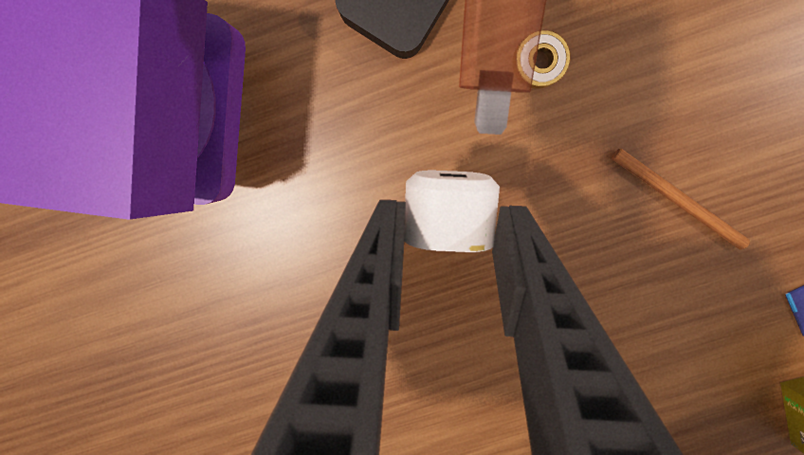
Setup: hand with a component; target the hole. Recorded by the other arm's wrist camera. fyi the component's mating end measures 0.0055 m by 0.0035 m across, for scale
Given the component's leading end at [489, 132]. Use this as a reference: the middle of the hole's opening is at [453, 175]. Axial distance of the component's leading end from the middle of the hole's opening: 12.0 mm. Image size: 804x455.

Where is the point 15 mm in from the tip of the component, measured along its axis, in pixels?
[499, 46]
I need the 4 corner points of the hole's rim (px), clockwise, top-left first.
[439, 173], [465, 174], [467, 177], [440, 176]
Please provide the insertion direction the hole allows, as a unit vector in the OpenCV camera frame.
[-0.04, 0.96, 0.29]
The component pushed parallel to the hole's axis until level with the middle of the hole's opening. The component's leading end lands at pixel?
[483, 196]
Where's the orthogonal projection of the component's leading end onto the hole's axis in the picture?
[457, 122]
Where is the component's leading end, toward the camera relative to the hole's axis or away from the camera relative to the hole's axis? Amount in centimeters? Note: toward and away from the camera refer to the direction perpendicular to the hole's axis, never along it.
2.06 cm toward
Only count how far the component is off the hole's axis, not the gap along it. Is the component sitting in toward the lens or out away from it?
in
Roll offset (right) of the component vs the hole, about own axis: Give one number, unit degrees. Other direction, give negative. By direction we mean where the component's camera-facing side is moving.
0
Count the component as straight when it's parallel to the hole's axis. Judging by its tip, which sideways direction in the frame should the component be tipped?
Right
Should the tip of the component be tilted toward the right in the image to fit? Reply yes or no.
yes
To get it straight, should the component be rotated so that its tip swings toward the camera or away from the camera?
Toward the camera
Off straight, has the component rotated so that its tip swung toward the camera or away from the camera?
Away from the camera
